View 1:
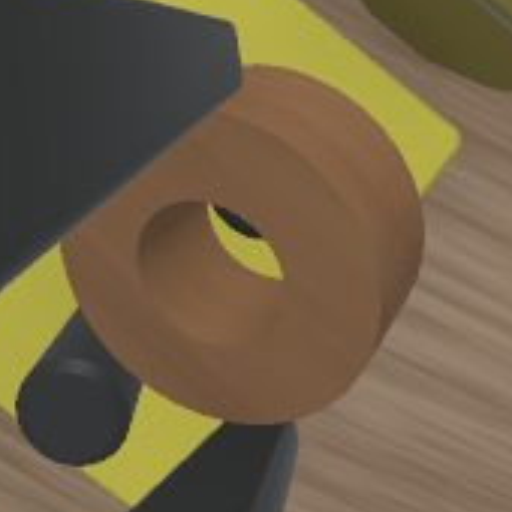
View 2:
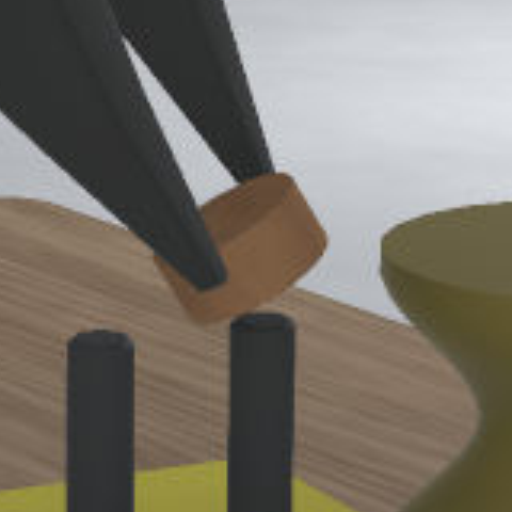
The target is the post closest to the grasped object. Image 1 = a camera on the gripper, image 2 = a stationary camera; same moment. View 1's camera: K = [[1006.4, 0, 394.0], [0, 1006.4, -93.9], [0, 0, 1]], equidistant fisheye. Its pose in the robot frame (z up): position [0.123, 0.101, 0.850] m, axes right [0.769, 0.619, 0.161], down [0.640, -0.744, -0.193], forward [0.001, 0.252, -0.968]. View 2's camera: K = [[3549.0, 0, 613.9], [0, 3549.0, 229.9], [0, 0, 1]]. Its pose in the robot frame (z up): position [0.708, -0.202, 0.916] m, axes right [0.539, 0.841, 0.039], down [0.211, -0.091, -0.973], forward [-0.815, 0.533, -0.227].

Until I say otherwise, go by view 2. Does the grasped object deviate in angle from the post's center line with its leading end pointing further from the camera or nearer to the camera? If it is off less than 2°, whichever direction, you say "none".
further

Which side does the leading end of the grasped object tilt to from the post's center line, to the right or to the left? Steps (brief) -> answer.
Leading end at (259, 278)
10 mm back along its center line: (232, 234)
If it were straight, that would be at (260, 226)
The difference has a component of 27.5 px to the left
At about 5.4 px/mm, that's 27.5 / 5.4 = 5.1 mm
Its back end leans asin(5.1 / 10) = 31° that way, so its leading end points to the right
Answer: right

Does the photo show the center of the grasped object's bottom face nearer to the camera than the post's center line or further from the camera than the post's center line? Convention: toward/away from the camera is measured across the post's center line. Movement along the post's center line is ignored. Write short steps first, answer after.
Leading end at (259, 278), post at (262, 318)
Gap along the axis ≈ 8.3 mm
Pushed straight on, it lands at (258, 321)
Its miss has a component of 3.1 px nearer to the camera
Scale that way ≈ 1.35 px/mm
Offset = 3.1 / 1.35 = 2.3 mm
Answer: nearer
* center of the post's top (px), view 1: (266, 182)
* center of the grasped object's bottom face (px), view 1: (272, 214)
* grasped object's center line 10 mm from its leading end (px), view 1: (227, 258)
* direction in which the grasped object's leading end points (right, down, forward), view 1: [0.28, -0.11, 0.95]
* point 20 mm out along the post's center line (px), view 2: (264, 214)
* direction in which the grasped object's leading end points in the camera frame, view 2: [0.46, 0.82, 0.34]
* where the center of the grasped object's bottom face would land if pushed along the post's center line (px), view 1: (268, 205)
